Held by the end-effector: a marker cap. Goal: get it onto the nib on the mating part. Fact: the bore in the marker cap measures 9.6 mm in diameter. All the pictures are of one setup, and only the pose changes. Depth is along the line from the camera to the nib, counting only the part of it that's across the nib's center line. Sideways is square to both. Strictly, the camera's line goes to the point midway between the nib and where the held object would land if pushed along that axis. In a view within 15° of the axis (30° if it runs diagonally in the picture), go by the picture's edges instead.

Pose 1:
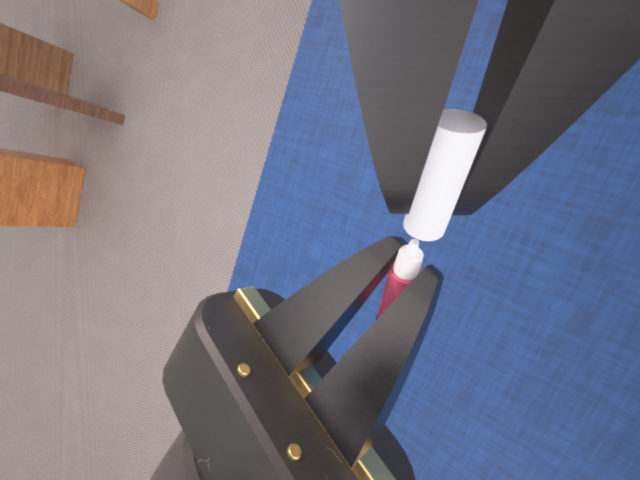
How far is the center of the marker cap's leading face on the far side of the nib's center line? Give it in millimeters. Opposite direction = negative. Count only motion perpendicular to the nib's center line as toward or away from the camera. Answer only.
1
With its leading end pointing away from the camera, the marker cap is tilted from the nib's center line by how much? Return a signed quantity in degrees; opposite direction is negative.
0
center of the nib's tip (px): (414, 241)
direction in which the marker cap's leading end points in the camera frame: [-0.01, 0.69, 0.72]

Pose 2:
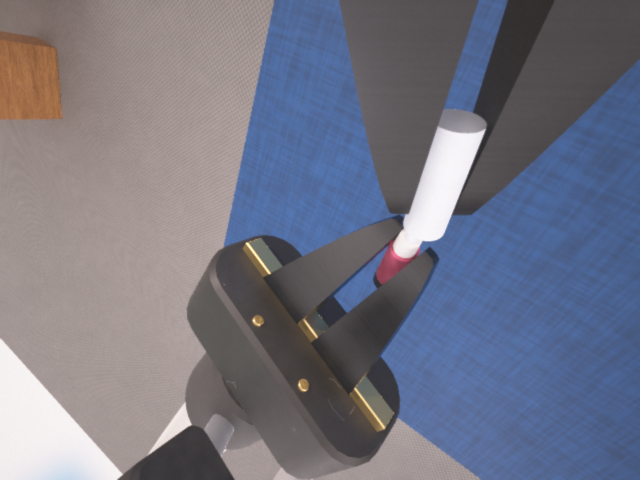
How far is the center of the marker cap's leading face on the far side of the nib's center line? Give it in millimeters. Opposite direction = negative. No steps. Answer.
-2
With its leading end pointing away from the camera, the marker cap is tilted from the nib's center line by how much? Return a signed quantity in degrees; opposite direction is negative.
-16
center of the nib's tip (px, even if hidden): (415, 230)
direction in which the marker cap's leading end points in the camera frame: [-0.01, 0.69, 0.72]

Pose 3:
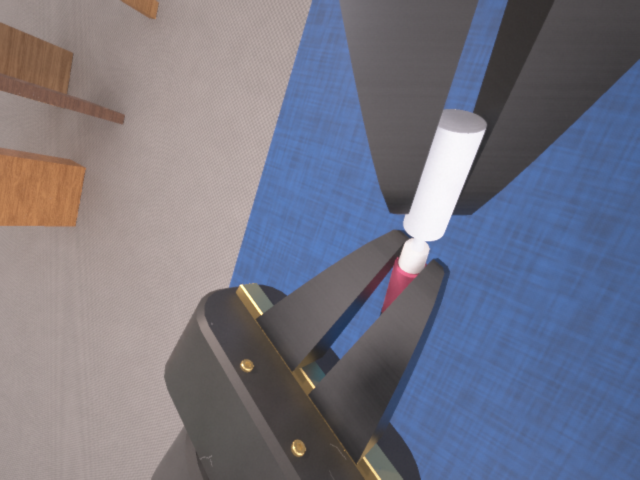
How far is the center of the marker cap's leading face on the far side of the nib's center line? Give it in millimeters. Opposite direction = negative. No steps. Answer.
0
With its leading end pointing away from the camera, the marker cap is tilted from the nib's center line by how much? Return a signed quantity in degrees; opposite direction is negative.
0
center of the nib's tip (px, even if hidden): (420, 234)
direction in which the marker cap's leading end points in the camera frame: [-0.01, 0.69, 0.72]

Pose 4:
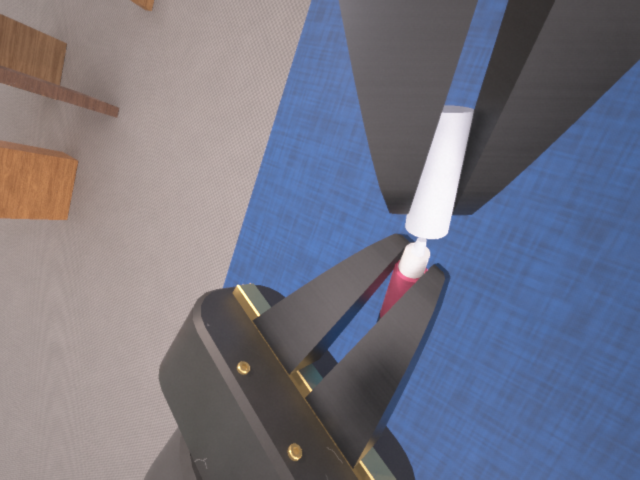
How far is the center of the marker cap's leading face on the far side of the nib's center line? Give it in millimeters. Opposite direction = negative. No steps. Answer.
0
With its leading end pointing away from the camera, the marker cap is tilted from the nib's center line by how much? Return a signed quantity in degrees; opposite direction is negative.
-13
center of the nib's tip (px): (422, 239)
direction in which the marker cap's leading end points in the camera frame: [0.01, 0.86, 0.51]

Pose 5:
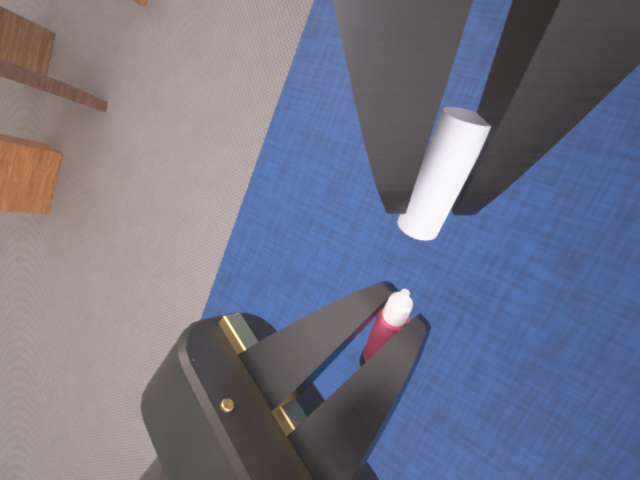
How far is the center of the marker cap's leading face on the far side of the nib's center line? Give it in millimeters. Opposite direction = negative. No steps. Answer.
9
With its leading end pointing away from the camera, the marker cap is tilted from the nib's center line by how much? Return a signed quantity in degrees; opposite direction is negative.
-8
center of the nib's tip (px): (405, 292)
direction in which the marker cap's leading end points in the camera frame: [-0.17, 0.76, 0.62]

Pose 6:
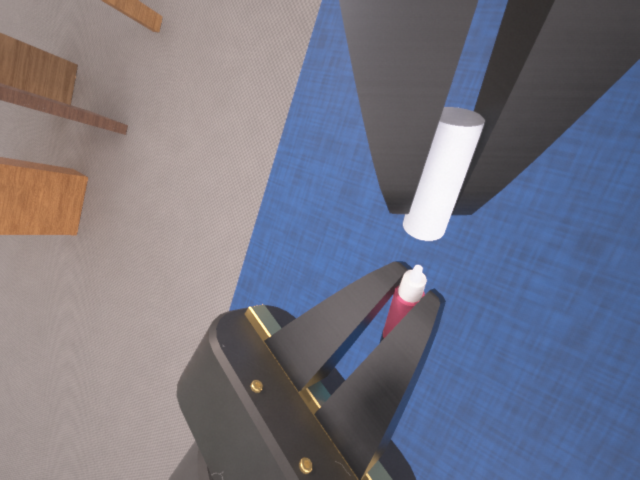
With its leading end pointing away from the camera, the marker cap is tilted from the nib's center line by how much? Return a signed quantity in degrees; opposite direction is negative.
-3
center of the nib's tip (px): (418, 268)
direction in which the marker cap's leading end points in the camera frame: [-0.02, 0.75, 0.66]

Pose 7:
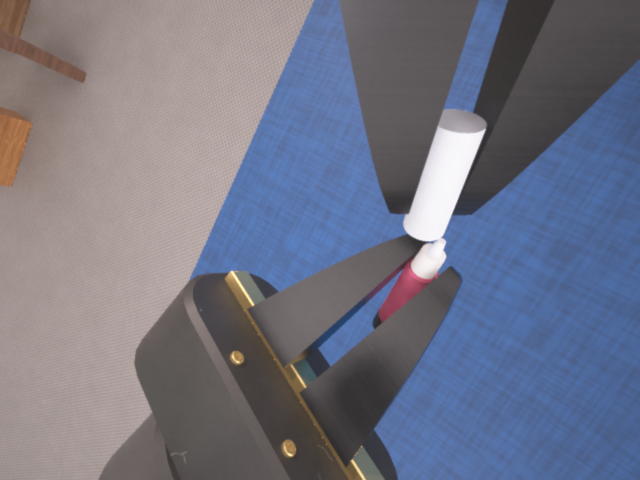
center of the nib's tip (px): (441, 240)
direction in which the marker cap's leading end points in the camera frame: [-0.01, 0.69, 0.72]

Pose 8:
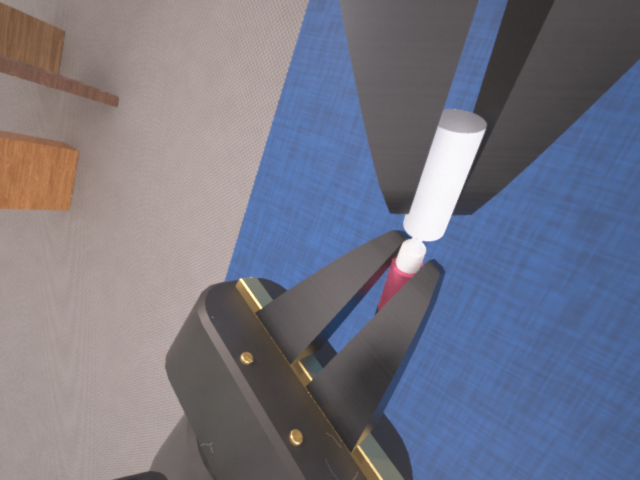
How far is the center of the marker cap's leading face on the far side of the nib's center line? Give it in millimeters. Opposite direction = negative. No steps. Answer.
-1
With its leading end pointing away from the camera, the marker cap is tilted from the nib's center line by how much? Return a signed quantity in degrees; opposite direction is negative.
-1
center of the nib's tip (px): (418, 236)
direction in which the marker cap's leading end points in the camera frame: [-0.01, 0.69, 0.72]
